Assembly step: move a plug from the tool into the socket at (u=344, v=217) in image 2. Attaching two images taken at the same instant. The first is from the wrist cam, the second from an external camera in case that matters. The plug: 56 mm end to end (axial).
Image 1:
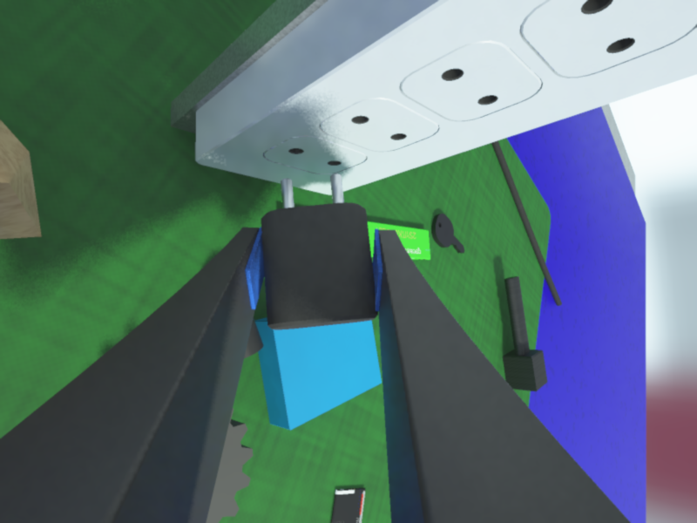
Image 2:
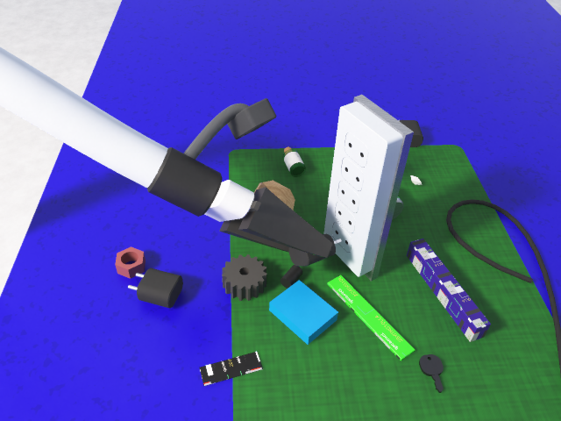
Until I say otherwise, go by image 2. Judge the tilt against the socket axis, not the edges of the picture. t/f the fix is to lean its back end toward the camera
false
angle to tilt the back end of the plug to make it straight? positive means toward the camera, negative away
-4.7°
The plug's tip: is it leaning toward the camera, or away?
away
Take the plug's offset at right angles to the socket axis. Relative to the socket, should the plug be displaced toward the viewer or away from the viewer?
Toward the viewer
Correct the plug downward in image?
No
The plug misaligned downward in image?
Yes
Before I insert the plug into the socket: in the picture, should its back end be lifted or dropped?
Dropped
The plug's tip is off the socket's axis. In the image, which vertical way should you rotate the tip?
Up
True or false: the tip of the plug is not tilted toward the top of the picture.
True
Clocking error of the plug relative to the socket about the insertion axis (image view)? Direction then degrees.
CCW 44.2 deg
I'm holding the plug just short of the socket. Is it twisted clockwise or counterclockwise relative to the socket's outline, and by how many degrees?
Counterclockwise, 44.2 degrees.
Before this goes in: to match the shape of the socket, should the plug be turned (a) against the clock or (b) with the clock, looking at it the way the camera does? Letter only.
b
